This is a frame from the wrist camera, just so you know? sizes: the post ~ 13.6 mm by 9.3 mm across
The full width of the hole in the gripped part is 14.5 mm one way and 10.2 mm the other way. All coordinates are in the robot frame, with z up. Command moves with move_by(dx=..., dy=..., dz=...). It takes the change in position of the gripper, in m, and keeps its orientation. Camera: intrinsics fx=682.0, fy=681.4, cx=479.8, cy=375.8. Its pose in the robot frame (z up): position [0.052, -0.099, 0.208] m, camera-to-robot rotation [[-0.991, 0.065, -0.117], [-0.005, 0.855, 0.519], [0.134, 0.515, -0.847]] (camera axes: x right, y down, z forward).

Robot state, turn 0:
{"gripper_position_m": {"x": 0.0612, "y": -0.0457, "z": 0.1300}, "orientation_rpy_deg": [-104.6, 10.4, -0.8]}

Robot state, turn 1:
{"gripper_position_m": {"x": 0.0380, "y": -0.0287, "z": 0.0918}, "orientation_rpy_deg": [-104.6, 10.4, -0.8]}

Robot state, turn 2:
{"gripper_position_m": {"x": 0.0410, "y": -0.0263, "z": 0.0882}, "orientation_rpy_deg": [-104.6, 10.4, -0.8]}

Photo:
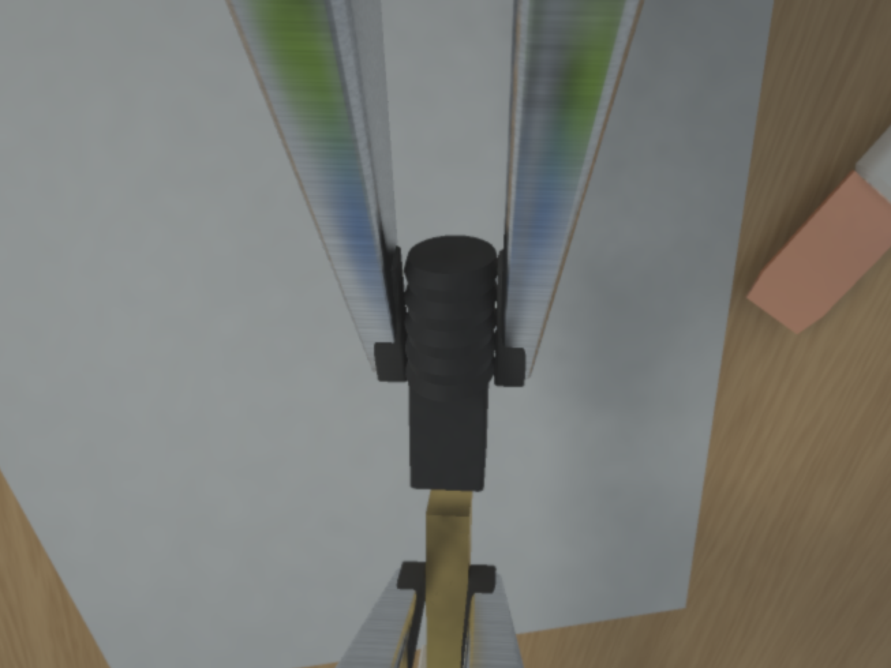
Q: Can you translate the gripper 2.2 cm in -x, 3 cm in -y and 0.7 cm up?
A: move_by(dx=-0.0220, dy=-0.0300, dz=0.0070)
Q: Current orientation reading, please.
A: [-104.6, 10.4, -0.8]
